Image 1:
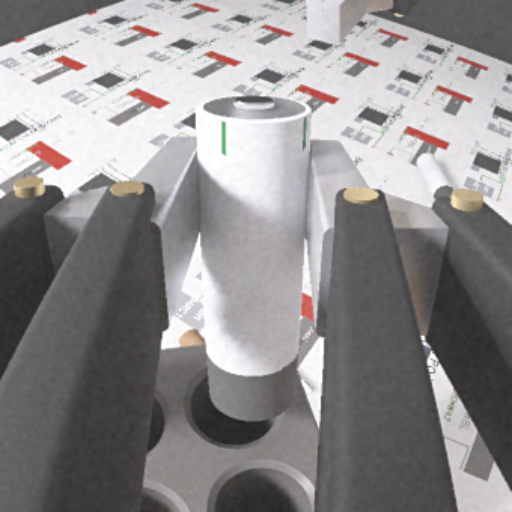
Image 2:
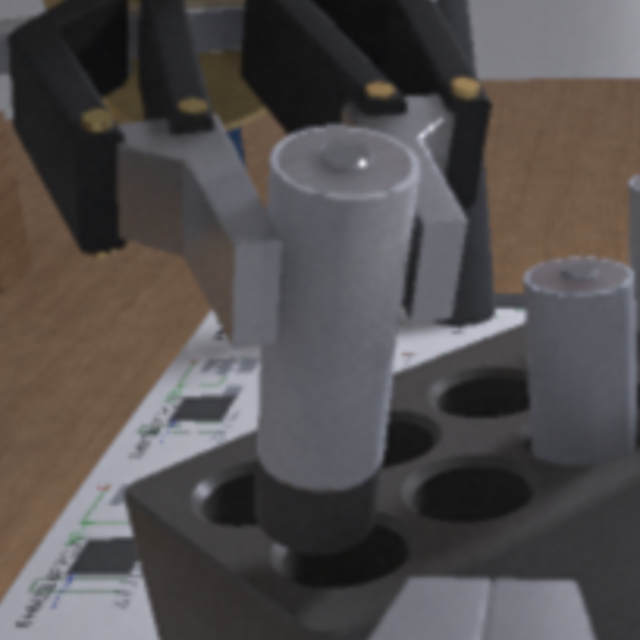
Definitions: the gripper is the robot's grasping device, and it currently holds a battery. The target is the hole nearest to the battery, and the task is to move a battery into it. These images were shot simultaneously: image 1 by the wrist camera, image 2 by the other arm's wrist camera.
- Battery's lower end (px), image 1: [252, 390]
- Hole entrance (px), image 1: [234, 403]
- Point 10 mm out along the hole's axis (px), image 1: [236, 385]
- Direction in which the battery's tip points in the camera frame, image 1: [-0.03, 0.95, 0.31]
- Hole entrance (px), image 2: [343, 547]
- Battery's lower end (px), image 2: [315, 512]
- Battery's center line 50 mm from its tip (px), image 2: [334, 275]
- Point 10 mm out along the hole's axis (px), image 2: [336, 499]
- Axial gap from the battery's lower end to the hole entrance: 8.4 mm
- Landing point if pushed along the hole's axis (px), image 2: [321, 552]
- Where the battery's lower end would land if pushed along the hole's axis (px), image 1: [250, 405]

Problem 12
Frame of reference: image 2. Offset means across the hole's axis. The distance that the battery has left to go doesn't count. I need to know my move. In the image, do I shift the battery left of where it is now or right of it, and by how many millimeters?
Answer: Right of it, 4.0 mm

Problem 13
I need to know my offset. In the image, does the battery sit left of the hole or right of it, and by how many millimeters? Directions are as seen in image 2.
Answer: Left of it, 4.0 mm

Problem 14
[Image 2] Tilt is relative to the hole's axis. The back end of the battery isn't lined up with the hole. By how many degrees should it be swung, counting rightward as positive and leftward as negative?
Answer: -9°

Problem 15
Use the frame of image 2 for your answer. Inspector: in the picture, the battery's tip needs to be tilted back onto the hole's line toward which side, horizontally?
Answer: Right

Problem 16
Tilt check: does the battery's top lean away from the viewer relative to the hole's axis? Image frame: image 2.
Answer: No

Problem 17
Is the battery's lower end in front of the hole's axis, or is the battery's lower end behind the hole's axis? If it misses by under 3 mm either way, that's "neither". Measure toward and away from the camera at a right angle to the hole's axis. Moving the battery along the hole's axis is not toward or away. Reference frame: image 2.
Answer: neither

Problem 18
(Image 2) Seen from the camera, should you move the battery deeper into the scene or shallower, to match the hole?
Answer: Deeper

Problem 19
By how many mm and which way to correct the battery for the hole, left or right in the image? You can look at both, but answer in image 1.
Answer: 4.1 mm left

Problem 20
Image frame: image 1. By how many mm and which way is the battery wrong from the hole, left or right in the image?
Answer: 4.1 mm right

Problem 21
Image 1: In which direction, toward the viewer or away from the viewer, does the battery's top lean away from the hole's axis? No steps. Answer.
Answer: Away

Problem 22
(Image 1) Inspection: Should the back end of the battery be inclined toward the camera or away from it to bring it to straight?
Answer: The back end should be inclined 17° toward the camera.
